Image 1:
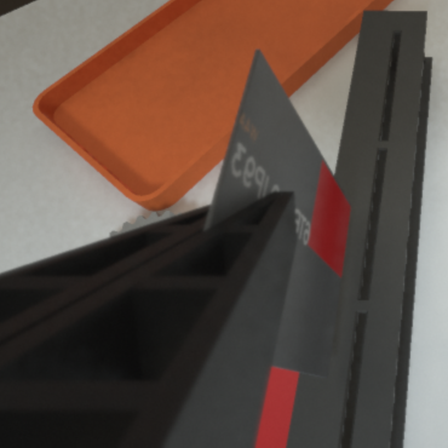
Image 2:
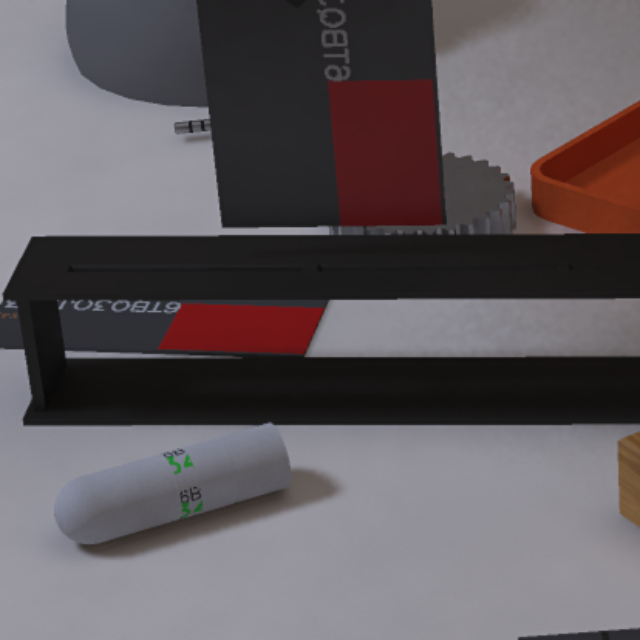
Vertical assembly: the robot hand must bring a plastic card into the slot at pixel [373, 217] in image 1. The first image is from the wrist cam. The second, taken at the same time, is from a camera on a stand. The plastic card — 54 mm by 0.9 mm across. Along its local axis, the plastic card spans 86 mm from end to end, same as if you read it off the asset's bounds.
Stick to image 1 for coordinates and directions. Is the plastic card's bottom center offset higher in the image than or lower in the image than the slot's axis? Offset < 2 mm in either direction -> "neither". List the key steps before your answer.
Bottom at (339,283), slot at (373,217)
Gap along the axis ≈ 7.6 mm
Pushed straight in, it lands at (344,288)
Its miss has a component of 71.1 px toward the bottom of the picture
Scale that way ≈ 2.87 px/mm
Offset = 71.1 / 2.87 = 24.8 mm
Final answer: Lower
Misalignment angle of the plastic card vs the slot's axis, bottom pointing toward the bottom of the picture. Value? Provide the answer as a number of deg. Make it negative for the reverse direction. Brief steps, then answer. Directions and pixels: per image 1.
Bottom at (339,283)
50 mm back along its center line: (289,236)
If it were straight, that would be at (289,236)
The difference has a component of 0.0 px toward the bottom of the picture
At about 4.26 px/mm, that's 0.0 / 4.26 = 0.0 mm
Its top leans asin(0.0 / 50) = 0° that way
Final answer: 0
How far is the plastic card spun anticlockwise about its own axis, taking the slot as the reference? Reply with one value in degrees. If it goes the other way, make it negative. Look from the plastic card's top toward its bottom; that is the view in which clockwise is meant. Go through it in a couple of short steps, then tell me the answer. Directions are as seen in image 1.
Across its bottom, its midline runs from (327,372) to (349,208)
Matched to the slot, that would run from (325,372) to (350,208)
So it's rolled about 1° anticlockwise
Final answer: 1
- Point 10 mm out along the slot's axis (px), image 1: (368,207)
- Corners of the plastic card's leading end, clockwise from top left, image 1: (348,208), (350,208), (328,372), (325,372)
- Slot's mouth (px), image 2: (436,266)
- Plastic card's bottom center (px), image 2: (334,226)
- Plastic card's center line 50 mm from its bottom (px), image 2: (317,32)
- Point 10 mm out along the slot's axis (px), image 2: (434,229)
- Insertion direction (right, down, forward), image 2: [0.02, 0.87, 0.50]
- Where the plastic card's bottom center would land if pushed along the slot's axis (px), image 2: (336,254)
